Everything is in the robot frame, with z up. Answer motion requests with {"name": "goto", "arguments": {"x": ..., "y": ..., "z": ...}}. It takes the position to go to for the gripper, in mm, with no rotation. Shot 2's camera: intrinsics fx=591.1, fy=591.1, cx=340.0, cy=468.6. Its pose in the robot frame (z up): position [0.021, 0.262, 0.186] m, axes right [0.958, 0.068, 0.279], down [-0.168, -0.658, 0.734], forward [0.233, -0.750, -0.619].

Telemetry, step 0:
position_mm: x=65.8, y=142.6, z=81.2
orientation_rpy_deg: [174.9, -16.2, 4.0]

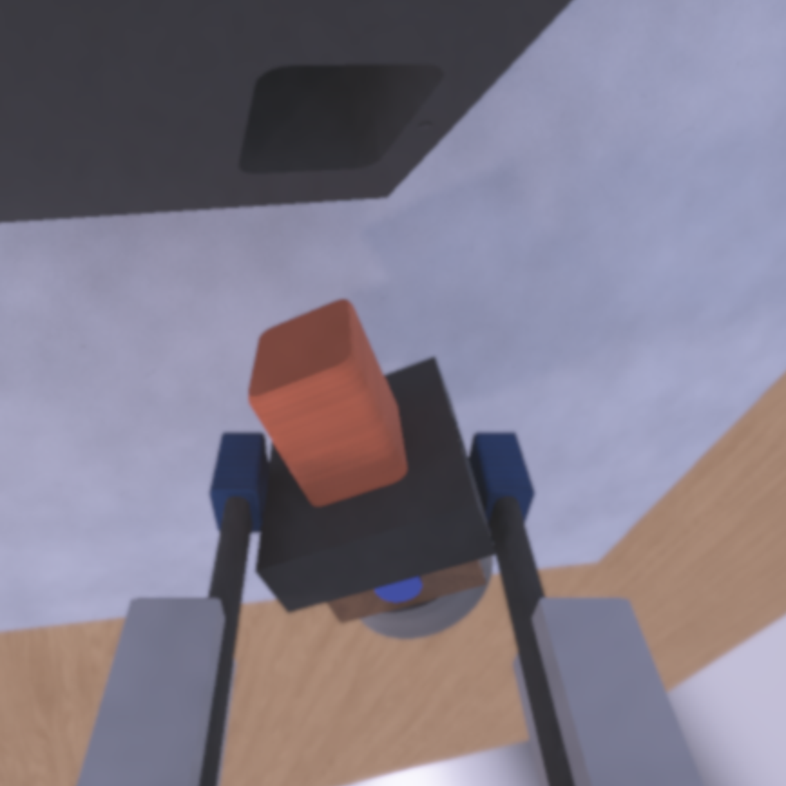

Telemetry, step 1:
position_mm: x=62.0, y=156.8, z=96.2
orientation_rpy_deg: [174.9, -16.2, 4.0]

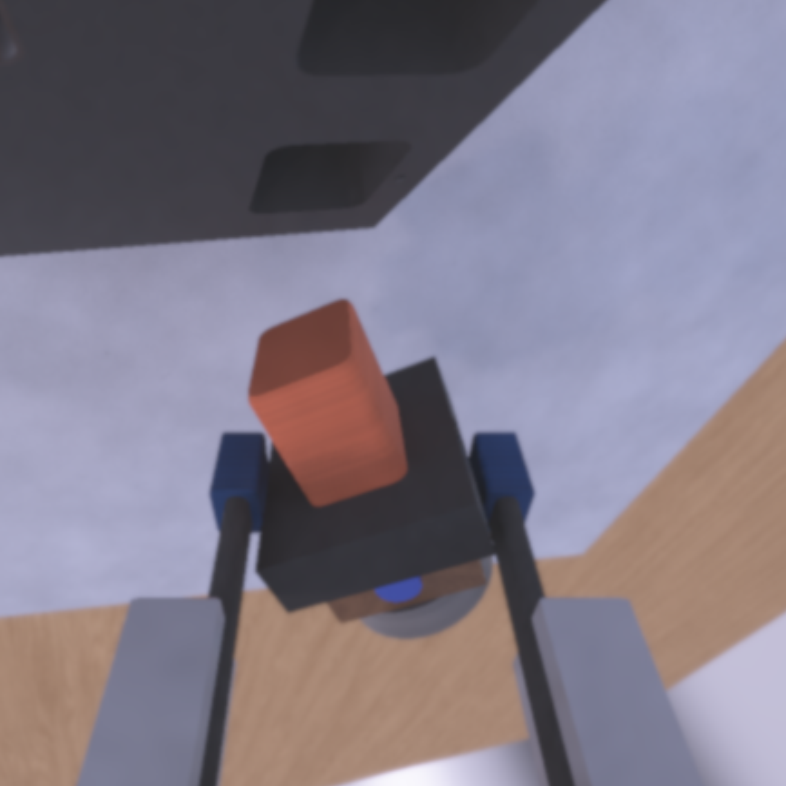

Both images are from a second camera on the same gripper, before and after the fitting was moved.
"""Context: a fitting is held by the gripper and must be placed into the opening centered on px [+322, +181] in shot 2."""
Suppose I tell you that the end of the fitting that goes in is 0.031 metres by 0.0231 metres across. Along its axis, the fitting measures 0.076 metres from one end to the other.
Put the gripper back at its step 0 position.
{"name": "goto", "arguments": {"x": 65.8, "y": 142.6, "z": 81.2}}
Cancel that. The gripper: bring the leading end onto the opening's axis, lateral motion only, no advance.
{"name": "goto", "arguments": {"x": 67.3, "y": 166.8, "z": 107.0}}
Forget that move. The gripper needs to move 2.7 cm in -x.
{"name": "goto", "arguments": {"x": 35.0, "y": 156.8, "z": 96.2}}
